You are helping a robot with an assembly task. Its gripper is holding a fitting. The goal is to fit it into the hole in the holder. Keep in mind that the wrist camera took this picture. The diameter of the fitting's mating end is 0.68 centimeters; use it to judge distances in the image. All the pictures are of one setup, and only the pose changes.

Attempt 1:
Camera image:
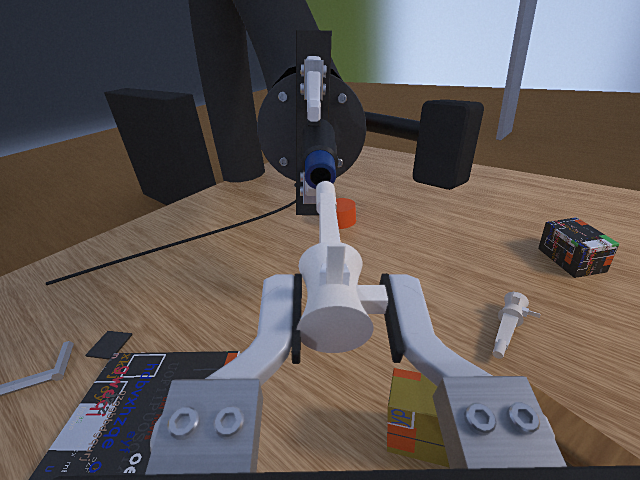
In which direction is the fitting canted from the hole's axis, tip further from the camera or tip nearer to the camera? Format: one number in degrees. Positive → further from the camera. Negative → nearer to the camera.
0
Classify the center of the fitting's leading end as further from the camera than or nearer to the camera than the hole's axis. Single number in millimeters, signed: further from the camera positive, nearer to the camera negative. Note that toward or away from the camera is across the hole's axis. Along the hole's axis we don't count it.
0
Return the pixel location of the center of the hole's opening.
(320, 176)

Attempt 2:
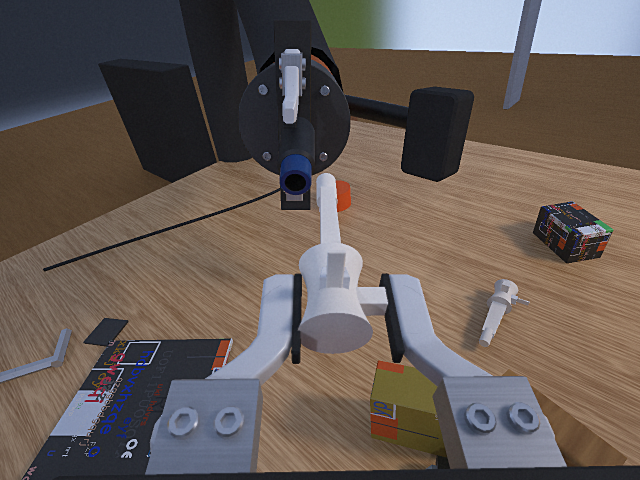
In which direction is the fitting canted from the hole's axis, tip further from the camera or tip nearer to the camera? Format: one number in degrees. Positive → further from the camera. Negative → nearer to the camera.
0
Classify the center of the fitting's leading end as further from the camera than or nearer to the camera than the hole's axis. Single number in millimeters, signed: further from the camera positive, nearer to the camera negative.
-5
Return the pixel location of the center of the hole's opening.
(295, 182)

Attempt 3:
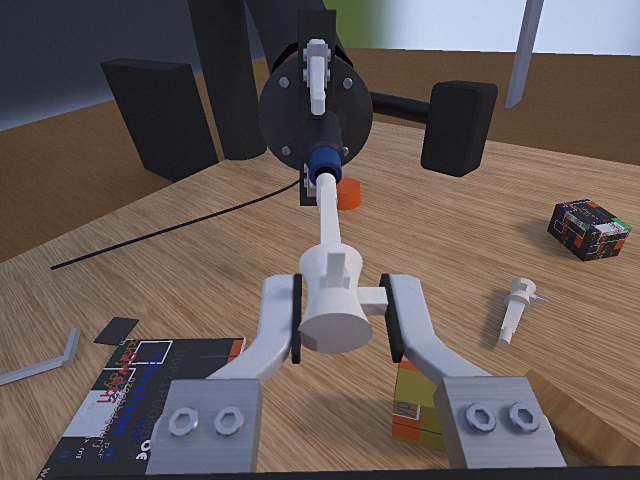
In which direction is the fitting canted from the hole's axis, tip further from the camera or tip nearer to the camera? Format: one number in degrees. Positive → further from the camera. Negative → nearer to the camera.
0
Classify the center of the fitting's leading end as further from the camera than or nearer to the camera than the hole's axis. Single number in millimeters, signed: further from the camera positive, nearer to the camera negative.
0
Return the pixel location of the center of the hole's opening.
(325, 175)

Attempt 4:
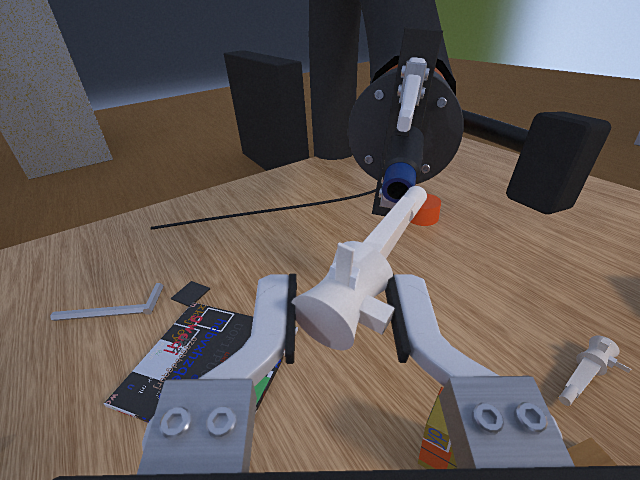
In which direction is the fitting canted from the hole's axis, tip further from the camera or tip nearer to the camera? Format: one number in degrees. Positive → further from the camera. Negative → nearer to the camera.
1
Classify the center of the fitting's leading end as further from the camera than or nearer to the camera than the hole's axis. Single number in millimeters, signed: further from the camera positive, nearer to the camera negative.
-5
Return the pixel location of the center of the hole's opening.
(397, 190)
